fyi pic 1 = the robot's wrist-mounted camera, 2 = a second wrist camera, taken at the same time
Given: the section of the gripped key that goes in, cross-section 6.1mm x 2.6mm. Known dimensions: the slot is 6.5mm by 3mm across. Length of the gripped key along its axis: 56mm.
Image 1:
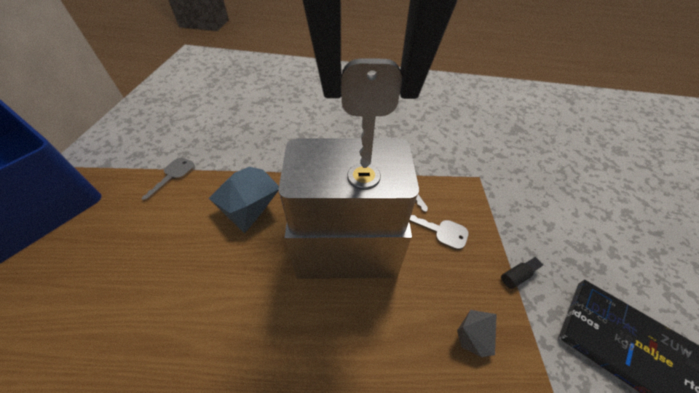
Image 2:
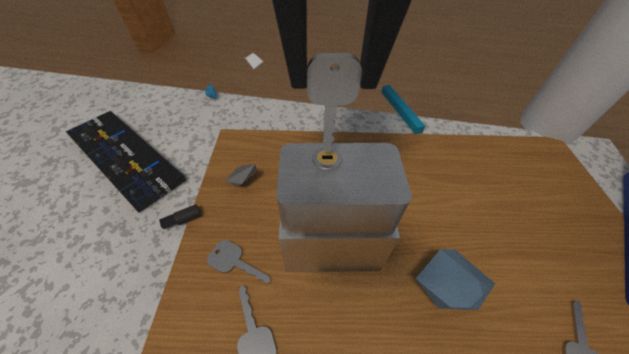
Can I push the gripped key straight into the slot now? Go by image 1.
Yes. It's lined up and straight, so slide it straight in.
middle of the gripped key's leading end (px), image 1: (364, 166)
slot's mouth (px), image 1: (364, 174)
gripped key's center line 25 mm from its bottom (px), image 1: (367, 127)
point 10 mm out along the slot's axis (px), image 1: (365, 161)
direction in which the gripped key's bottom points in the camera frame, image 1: [-0.02, 0.63, 0.78]
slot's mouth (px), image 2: (327, 157)
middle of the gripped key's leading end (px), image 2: (328, 149)
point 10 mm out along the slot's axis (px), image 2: (328, 145)
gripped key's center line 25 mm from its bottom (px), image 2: (330, 114)
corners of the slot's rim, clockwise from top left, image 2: (321, 155), (332, 155), (332, 159), (322, 159)
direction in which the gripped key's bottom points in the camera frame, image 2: [-0.02, 0.63, 0.78]
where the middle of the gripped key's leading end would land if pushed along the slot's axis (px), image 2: (327, 157)
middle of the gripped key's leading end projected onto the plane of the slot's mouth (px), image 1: (363, 174)
